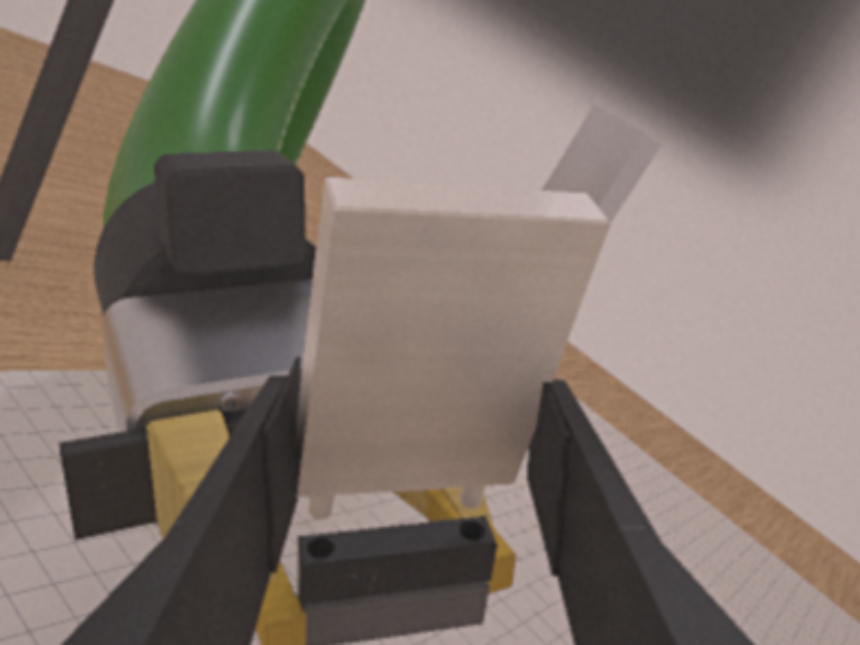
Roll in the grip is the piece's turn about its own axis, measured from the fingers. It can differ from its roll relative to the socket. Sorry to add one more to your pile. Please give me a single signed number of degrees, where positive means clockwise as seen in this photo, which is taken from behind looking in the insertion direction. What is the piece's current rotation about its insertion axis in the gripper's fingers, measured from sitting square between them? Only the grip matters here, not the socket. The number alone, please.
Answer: -14

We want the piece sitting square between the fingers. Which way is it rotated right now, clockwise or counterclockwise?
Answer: Right now it's rotated counterclockwise, by 14°.

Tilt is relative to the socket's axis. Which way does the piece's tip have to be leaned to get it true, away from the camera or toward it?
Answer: Toward

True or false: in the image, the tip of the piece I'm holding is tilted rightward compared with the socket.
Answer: False

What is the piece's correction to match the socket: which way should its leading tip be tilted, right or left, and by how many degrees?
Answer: Right, 6 degrees

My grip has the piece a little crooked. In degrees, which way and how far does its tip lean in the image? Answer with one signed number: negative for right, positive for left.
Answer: 6°

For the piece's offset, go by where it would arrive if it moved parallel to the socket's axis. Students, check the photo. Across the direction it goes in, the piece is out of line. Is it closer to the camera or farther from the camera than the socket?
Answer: Farther

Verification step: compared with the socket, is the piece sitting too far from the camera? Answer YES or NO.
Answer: YES

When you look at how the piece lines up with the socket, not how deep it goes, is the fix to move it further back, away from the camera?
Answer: No

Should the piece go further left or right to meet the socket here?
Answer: right
